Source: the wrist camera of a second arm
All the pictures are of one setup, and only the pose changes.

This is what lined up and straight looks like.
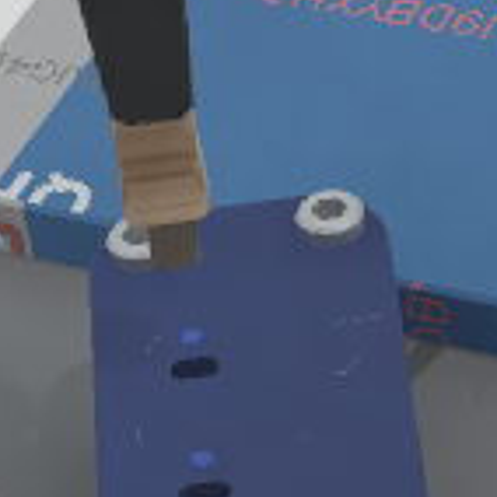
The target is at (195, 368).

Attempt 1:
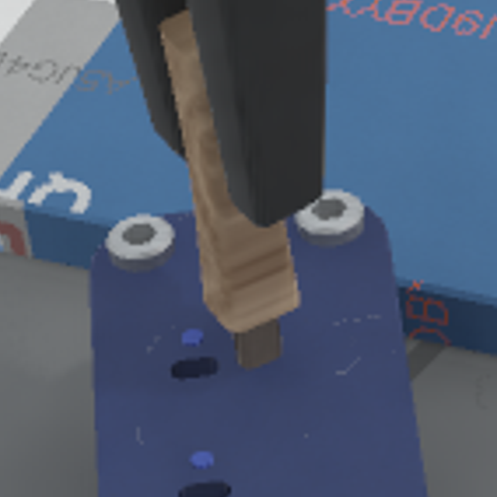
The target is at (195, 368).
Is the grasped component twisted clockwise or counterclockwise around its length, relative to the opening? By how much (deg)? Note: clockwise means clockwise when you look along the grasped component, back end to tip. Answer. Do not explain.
24° counterclockwise
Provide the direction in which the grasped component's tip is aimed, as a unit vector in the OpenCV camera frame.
[0.11, 0.67, 0.73]

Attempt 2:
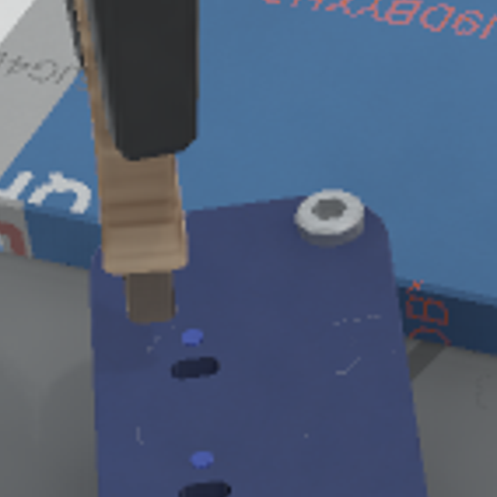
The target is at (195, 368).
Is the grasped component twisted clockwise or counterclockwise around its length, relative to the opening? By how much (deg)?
1° clockwise
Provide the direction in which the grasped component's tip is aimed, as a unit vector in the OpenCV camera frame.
[0.07, 0.76, 0.65]

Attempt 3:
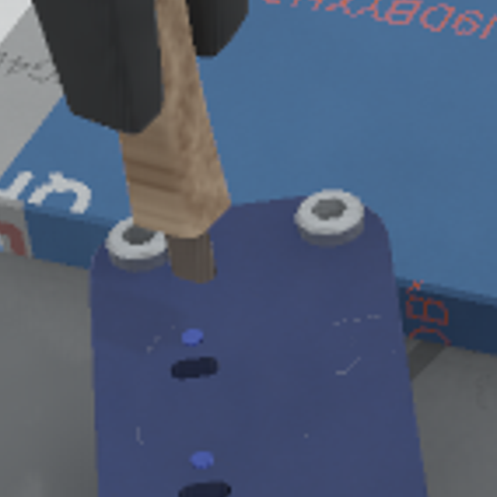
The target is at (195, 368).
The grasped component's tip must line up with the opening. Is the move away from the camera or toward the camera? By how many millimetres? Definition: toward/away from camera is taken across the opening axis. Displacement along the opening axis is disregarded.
2.8 mm toward
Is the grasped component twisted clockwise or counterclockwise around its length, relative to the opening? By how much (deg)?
37° clockwise
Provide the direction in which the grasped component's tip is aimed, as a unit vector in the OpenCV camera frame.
[0.16, 0.72, 0.68]

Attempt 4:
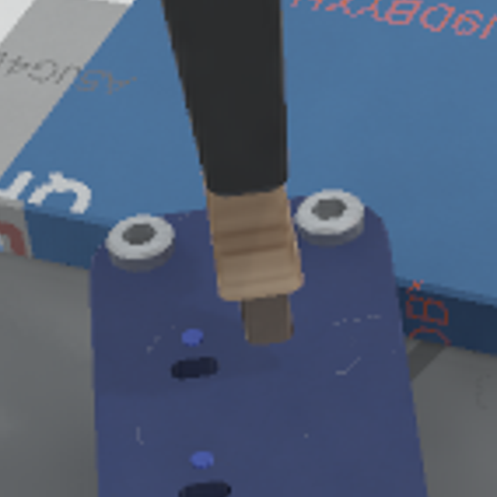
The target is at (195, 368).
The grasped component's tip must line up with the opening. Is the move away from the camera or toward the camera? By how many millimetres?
2.1 mm away
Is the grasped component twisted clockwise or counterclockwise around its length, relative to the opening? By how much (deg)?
0°
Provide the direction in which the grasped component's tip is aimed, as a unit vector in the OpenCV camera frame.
[0.14, 0.72, 0.67]

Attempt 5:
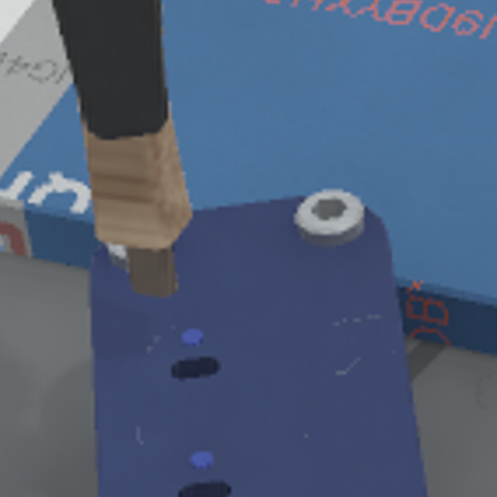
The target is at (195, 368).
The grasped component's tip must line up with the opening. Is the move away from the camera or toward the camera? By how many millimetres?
2.6 mm toward
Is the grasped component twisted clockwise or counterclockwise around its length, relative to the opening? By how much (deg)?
25° clockwise
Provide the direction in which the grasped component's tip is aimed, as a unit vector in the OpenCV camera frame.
[0.12, 0.74, 0.66]

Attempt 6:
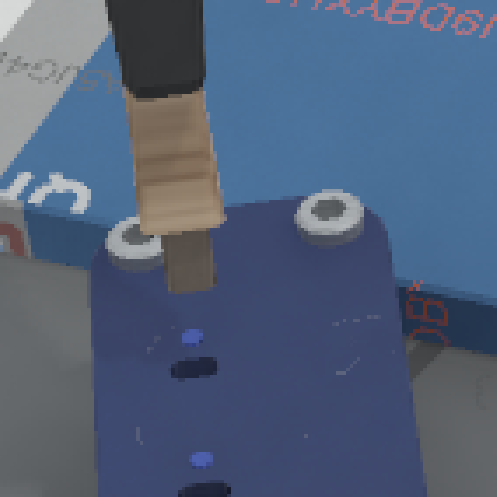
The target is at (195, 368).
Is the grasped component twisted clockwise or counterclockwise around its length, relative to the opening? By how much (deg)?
0°
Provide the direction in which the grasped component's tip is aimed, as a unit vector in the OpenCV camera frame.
[0.12, 0.84, 0.52]

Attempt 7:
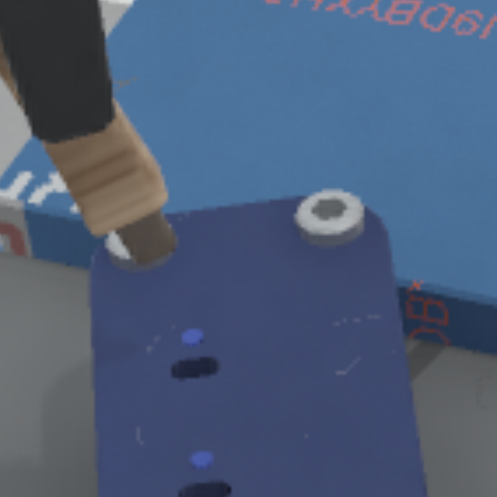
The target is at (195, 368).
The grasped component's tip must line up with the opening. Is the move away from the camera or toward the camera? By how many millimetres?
0.3 mm toward
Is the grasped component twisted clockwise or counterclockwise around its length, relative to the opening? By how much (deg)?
8° counterclockwise
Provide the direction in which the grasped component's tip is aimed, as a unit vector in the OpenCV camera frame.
[0.38, 0.57, 0.73]
